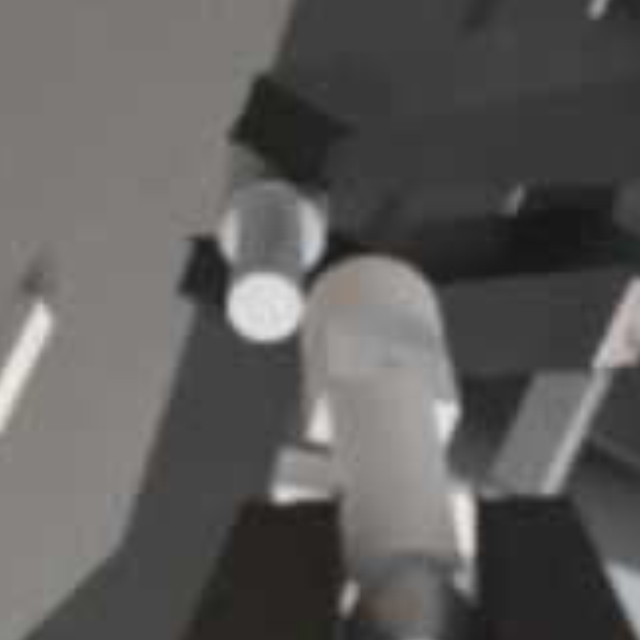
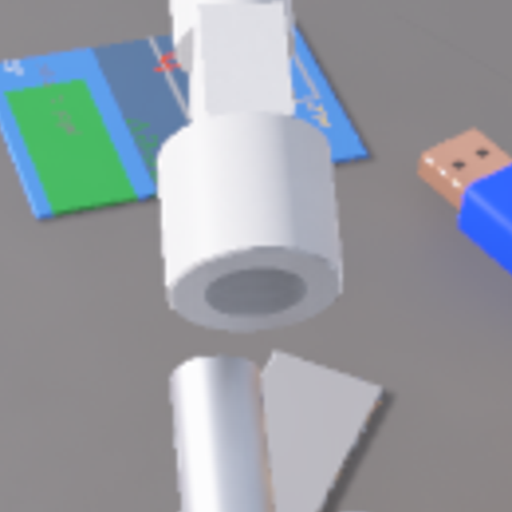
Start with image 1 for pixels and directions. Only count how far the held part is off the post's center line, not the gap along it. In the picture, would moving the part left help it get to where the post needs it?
Yes
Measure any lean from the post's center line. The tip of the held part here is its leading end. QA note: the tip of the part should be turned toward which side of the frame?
Right
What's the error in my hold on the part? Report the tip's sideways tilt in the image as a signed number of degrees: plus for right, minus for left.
-3°
